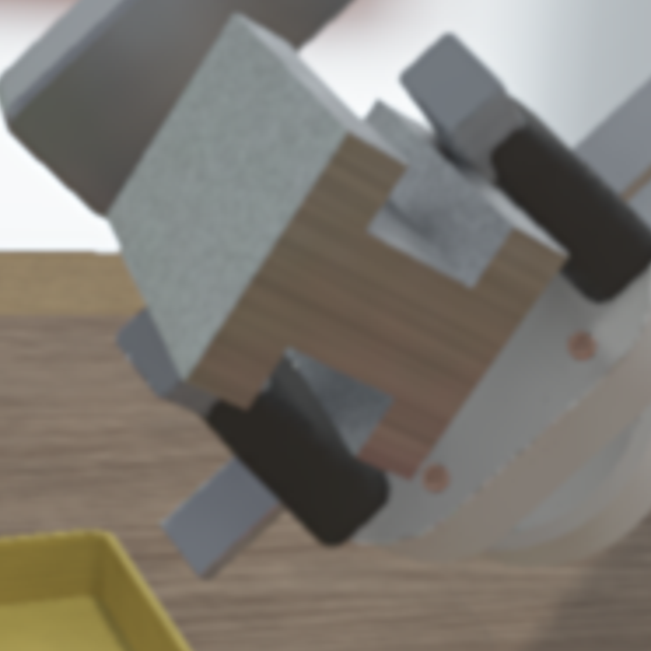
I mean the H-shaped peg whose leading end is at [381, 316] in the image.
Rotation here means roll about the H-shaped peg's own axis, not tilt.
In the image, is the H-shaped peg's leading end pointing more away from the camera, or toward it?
toward
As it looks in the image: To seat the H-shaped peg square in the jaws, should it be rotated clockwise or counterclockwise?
clockwise
